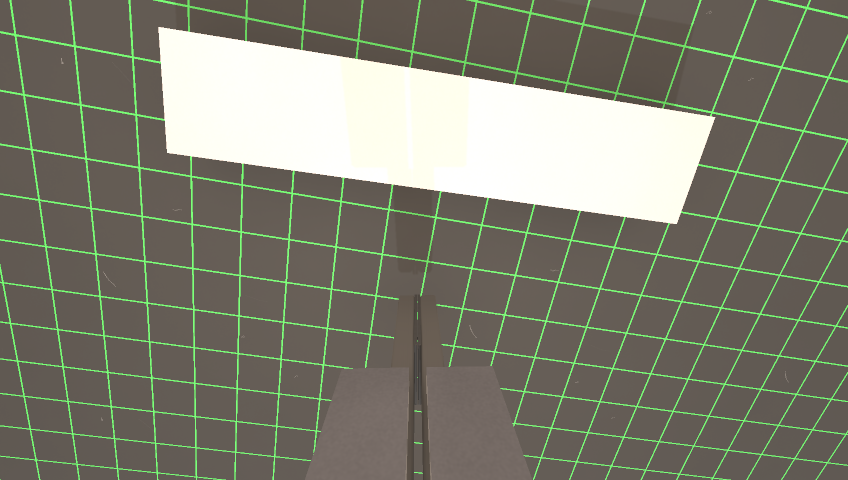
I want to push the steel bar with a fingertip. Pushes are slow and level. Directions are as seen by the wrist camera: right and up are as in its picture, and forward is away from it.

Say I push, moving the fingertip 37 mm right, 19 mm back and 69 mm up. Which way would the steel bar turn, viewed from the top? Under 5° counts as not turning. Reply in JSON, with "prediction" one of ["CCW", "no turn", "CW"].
{"prediction": "CCW"}
